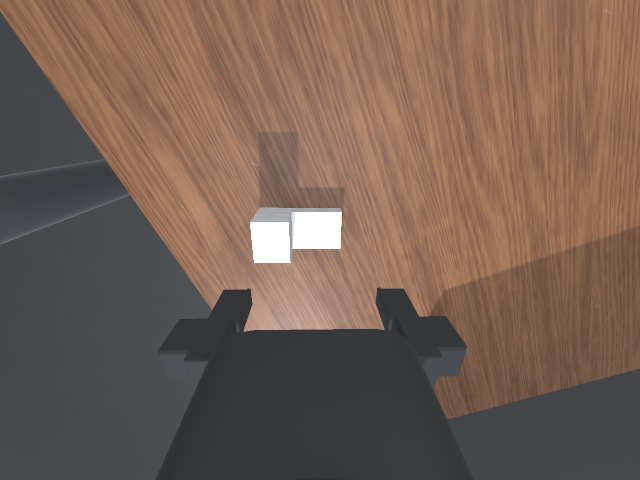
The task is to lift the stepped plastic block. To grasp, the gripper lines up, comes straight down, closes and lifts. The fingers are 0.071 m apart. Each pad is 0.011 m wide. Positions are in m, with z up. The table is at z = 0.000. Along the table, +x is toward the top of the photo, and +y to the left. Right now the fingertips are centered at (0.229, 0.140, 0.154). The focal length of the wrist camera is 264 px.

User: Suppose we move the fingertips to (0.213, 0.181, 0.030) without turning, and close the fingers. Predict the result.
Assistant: It's held firmly, and lifts cleanly.

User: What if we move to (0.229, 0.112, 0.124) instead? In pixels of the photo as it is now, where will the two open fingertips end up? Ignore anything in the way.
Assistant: (303, 269) and (407, 268)

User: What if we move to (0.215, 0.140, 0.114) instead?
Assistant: (265, 280) and (362, 279)

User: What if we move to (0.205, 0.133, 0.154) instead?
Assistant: (267, 329) and (384, 328)
